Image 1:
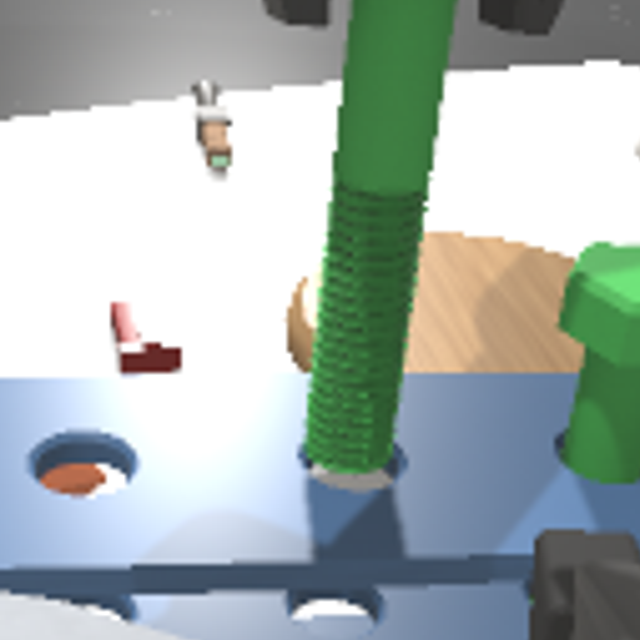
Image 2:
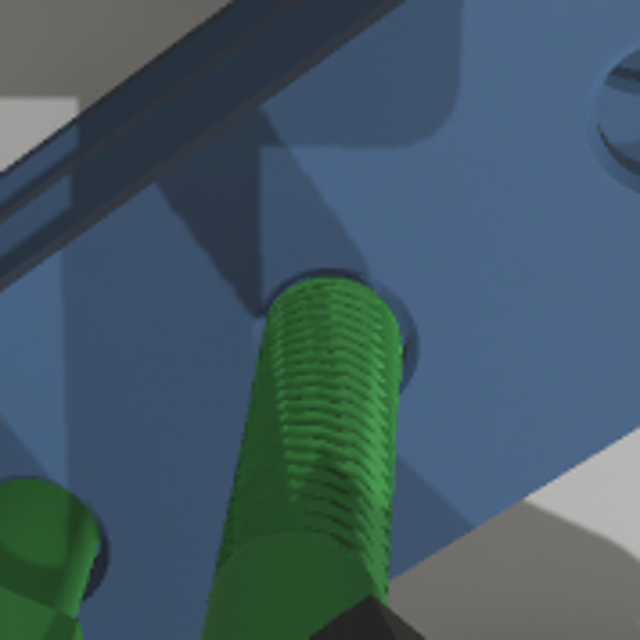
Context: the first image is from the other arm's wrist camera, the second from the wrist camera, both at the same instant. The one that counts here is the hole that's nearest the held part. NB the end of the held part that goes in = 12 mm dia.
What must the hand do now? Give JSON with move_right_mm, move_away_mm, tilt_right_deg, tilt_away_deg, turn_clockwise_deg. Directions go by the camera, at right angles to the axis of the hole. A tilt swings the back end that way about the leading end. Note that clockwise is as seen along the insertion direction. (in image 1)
{"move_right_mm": 0.8, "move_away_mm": 1.7, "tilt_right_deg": 0, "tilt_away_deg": 0, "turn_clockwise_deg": 0}
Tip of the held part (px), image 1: (347, 450)
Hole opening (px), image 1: (353, 457)
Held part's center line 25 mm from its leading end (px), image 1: (368, 281)
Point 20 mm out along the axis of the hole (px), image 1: (369, 326)
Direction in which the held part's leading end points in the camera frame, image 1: [-0.14, 0.82, 0.55]
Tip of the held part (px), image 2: (333, 336)
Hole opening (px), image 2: (334, 344)
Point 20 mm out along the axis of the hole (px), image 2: (319, 464)
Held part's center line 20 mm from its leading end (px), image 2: (316, 457)
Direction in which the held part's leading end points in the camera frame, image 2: [0.15, -0.25, 0.96]
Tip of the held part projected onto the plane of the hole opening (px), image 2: (334, 324)
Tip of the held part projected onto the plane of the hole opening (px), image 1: (346, 464)

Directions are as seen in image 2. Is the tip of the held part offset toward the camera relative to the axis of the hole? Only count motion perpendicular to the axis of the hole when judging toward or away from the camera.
Yes
